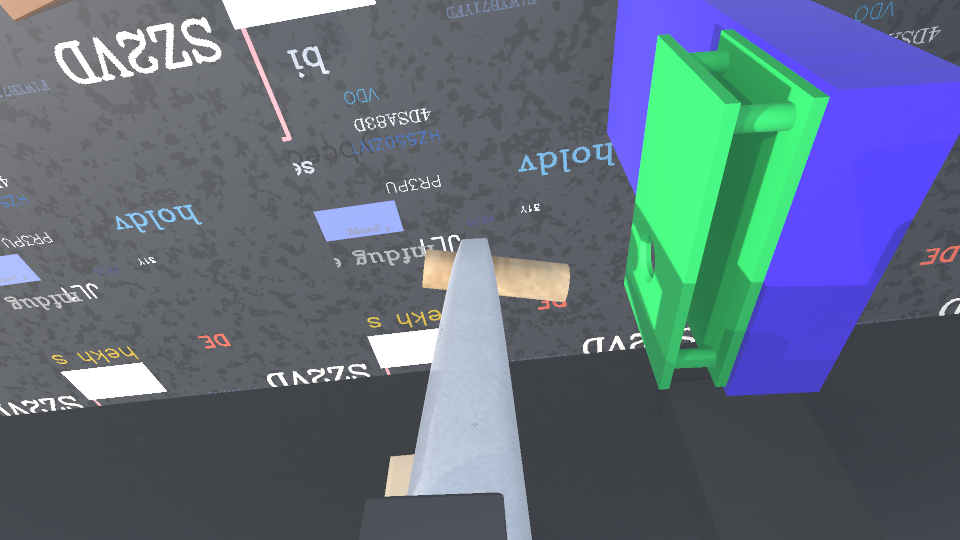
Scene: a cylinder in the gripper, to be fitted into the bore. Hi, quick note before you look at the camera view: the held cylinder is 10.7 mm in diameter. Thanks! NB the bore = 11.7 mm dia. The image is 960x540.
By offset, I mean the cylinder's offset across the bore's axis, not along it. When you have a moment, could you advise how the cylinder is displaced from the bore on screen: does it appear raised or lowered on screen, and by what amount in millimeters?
Lowered, 5.9 mm
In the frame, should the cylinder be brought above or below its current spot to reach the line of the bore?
Above
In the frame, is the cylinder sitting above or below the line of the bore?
Below
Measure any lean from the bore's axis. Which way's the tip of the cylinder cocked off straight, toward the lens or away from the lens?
Away
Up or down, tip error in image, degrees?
Down 9°
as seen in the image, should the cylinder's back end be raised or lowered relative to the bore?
it should be lowered.
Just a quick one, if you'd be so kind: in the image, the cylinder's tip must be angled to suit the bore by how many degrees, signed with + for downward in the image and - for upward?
-9°
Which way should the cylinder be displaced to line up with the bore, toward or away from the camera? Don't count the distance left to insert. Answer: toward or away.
toward
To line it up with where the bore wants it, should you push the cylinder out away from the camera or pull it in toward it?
Pull in
